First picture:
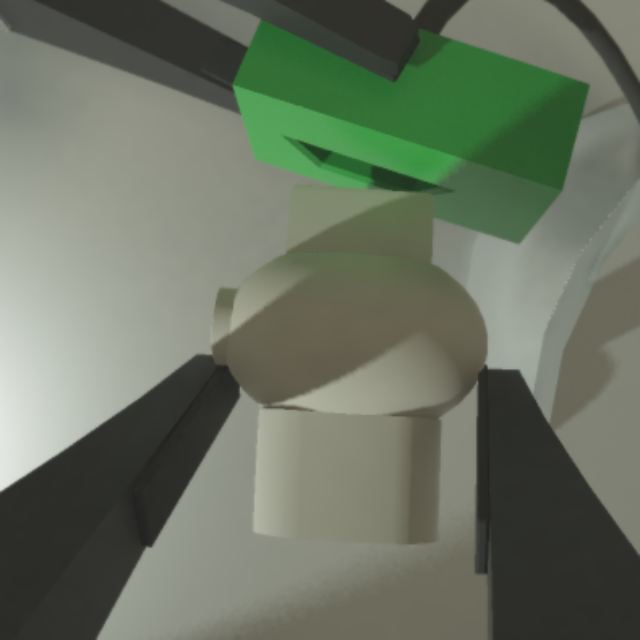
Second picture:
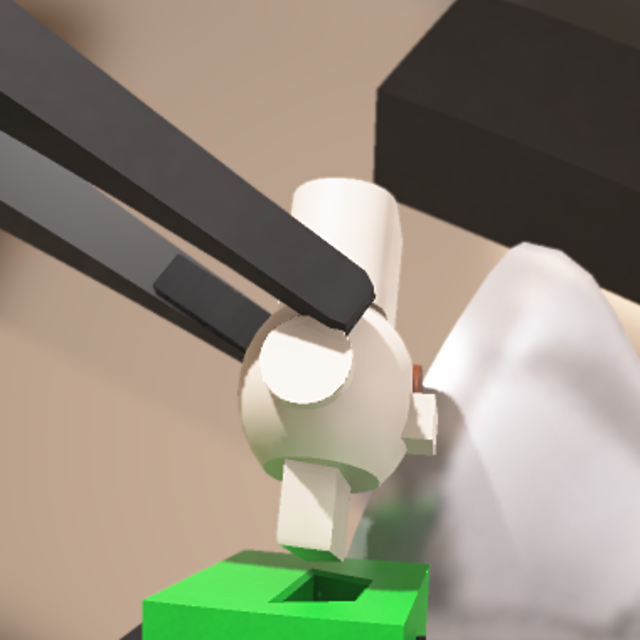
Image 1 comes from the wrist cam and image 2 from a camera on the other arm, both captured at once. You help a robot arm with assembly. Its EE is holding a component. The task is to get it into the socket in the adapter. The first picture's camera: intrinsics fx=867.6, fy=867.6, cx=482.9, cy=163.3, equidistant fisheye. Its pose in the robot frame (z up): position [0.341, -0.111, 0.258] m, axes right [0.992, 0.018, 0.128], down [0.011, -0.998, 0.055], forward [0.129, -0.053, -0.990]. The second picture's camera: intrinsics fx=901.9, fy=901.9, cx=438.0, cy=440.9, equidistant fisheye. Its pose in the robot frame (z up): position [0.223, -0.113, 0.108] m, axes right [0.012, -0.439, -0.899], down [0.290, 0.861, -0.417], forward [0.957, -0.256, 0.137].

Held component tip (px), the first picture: (363, 194)
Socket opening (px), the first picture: (366, 173)
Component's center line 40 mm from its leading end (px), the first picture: (347, 475)
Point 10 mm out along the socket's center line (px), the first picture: (345, 235)
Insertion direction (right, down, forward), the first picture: [0.27, -0.90, 0.35]
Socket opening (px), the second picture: (328, 586)
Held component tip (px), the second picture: (314, 555)
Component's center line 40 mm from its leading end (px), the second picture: (343, 273)
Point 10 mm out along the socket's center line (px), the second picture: (332, 511)
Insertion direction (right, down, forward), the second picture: [-0.06, 1.00, 0.02]
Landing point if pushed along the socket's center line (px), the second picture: (313, 584)
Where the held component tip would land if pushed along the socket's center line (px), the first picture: (371, 170)

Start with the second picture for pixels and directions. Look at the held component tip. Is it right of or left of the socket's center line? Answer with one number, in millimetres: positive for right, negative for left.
-2.0

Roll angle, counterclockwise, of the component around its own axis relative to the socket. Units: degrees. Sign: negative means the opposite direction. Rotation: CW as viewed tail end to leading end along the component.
0

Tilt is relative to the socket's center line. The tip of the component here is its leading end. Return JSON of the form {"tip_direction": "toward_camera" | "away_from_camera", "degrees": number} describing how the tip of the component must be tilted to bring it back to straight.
{"tip_direction": "away_from_camera", "degrees": 14}

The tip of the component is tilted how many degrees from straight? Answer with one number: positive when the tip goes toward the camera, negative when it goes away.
+14°

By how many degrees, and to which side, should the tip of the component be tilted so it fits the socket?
2° to the right

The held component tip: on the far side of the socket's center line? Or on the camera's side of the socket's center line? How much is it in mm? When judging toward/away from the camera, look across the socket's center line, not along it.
Far side, 1.1 mm

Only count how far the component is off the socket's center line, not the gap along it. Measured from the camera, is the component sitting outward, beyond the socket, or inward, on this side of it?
Outward
